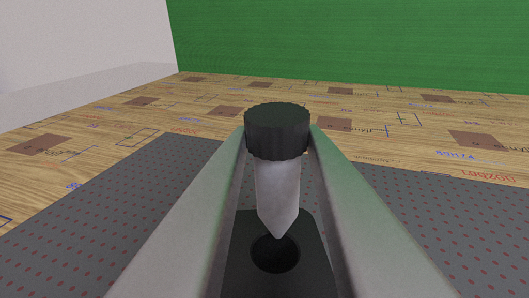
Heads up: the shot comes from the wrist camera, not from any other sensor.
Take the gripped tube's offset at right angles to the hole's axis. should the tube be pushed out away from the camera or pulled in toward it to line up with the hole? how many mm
pulled in toward the camera, 10 mm
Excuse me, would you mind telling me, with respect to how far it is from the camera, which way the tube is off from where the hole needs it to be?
Too far from the camera
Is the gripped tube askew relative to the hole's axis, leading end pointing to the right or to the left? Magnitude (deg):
1° right
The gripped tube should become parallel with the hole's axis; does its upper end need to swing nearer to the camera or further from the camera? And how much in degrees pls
1° further
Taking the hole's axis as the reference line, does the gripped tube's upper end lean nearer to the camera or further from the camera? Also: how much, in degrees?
1° nearer
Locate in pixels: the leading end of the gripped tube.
(277, 234)
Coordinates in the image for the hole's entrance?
(275, 250)
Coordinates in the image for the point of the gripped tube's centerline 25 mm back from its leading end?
(277, 201)
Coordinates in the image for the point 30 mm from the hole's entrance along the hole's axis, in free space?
(276, 207)
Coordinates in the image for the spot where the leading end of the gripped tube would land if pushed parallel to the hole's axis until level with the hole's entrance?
(277, 235)
